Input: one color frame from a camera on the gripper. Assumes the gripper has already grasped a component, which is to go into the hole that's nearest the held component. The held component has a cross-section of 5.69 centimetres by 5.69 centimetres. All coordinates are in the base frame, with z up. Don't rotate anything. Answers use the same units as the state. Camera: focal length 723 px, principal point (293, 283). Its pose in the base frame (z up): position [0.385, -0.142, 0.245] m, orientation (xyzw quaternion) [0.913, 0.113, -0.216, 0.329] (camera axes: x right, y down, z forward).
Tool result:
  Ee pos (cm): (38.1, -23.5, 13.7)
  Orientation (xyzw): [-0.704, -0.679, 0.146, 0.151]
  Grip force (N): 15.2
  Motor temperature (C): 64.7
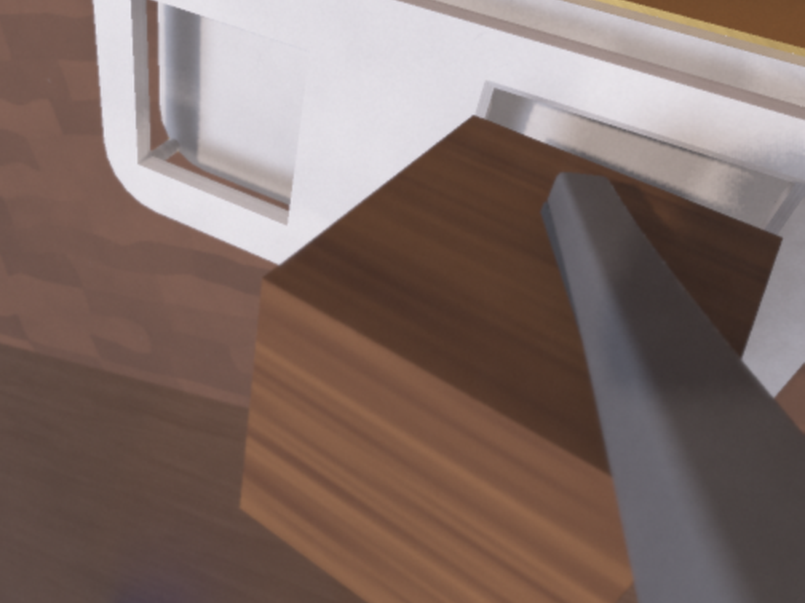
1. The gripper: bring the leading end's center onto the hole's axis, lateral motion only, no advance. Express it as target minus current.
(0.1, -0.4, 0.0)
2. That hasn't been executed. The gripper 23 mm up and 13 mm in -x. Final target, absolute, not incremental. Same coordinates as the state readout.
(36.8, -23.5, 16.0)
